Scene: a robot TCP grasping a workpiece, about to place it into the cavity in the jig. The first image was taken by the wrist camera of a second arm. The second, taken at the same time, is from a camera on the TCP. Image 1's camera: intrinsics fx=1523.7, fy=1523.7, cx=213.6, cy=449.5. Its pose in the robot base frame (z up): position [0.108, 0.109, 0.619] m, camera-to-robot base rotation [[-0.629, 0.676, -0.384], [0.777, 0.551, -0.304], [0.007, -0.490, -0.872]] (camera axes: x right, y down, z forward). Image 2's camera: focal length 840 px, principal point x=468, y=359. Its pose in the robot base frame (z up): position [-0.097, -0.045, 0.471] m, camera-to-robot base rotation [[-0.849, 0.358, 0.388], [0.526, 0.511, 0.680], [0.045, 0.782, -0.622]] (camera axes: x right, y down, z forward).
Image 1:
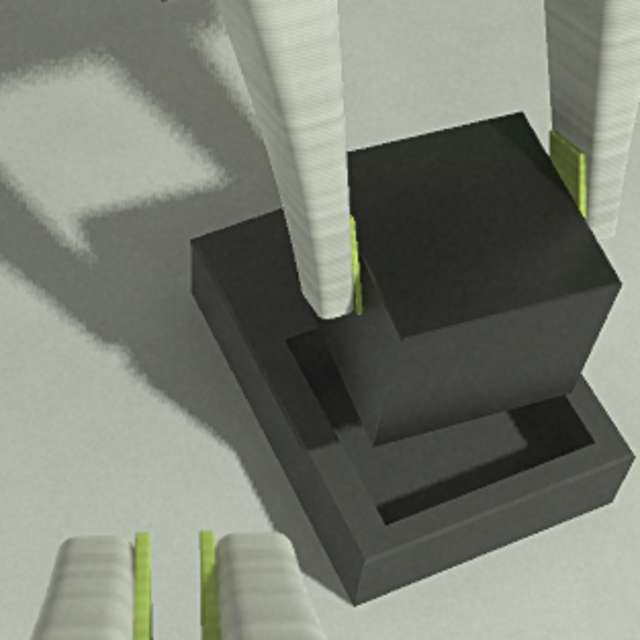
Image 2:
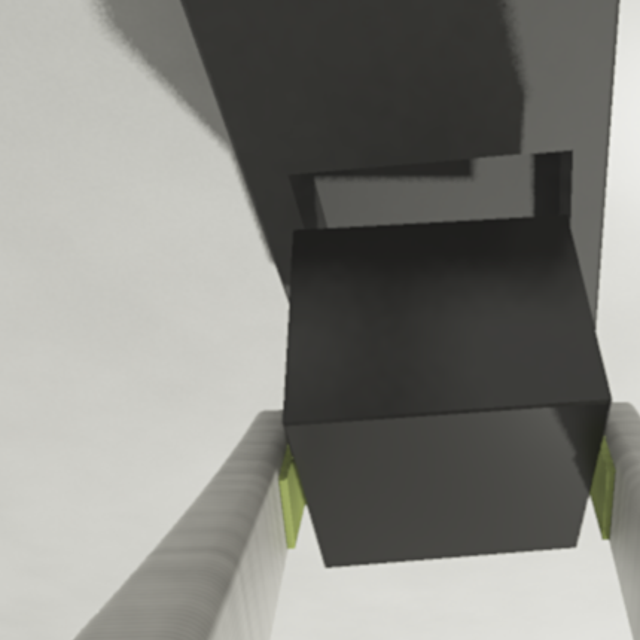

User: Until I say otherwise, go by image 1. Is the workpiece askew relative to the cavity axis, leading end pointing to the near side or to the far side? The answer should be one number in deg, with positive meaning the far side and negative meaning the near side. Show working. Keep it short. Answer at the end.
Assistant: Leading end at x=431, y=334
30 mm back along its center line: x=461, y=234
If it were straight, that would be at x=454, y=236
The difference has a component of 4.0 px to the far side
At about 4.66 px/mm, that's 4.0 / 4.66 = 0.9 mm
Its tail end leans asin(0.9 / 30) = 2° that way, so its leading end points to the near side
Final answer: -2
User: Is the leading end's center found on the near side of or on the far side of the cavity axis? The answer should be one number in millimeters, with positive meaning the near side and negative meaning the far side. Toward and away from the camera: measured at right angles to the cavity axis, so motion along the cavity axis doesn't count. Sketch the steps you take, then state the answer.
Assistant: Image 1: leading end at x=431, y=334, cavity at x=437, y=390
Image 2: leading end at x=434, y=312, cavity at x=443, y=263
Let g be the gap along the axis, d the offset away from image 1's camera, and s the offset to the right in image 1
s ≈ -3.7 mm
In image 1 it looks 9.9 mm out along the axis: 0.54 g + 0.84 d + 0.01 s = 9.9
In image 2 it looks 7.8 mm out along the axis: 0.71 g - 0.58 d + 0.41 s = 7.8
Solving: g = 14.9 mm, d = 2.2 mm
Final answer: -2.2
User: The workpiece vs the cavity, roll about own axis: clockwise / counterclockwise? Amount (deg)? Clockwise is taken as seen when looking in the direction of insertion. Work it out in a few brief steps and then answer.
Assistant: Across its leading end, its midline runs from x=333, y=360 to x=526, y=309
Matched to the cavity, that would run from x=336, y=367 to x=522, y=303
So it's rolled about 5° clockwise
Final answer: 5 deg clockwise
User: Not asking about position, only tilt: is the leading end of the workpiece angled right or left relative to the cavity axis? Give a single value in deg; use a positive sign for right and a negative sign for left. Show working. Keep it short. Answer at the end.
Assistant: Leading end at x=431, y=334
30 mm back along its center line: x=461, y=234
If it were straight, that would be at x=454, y=236
The difference has a component of 6.3 px right
At about 5.89 px/mm, that's 6.3 / 5.89 = 1.1 mm
Its tail end leans asin(1.1 / 30) = 2° that way, so its leading end points left
Final answer: -2
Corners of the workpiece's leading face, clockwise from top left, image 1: x=295, y=277, x=484, y=230, x=571, y=393, x=372, y=448
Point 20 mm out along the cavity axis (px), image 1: x=451, y=333
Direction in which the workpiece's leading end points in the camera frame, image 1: [-0.05, 0.50, 0.86]
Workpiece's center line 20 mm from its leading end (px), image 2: x=443, y=412
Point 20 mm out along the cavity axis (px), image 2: x=446, y=350
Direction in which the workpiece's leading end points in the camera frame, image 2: [-0.09, -0.78, 0.62]
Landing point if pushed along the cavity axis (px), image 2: x=432, y=248
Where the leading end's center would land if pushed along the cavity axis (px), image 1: x=421, y=376
